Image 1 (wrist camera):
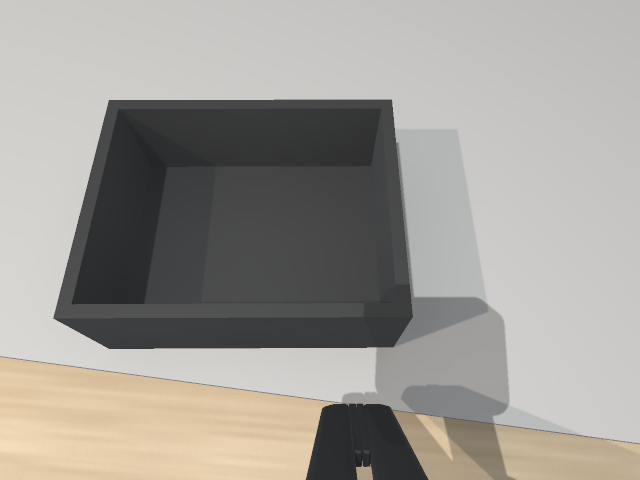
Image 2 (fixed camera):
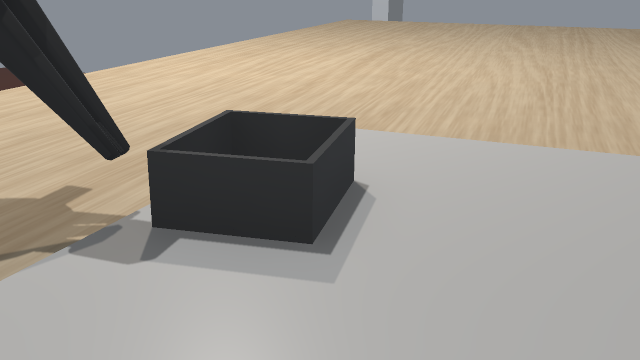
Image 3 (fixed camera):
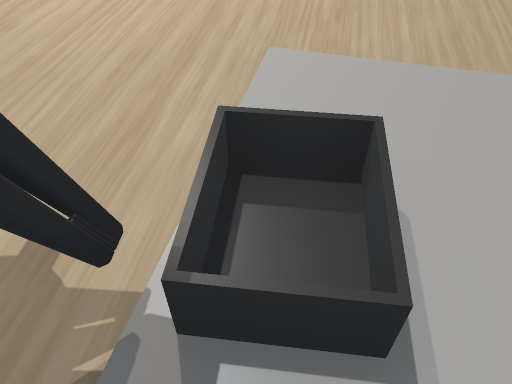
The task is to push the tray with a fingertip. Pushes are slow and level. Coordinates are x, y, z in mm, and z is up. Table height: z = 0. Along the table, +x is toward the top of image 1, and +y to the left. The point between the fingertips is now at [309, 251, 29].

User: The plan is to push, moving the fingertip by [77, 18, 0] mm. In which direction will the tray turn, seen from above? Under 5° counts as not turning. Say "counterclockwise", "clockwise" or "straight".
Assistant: counterclockwise
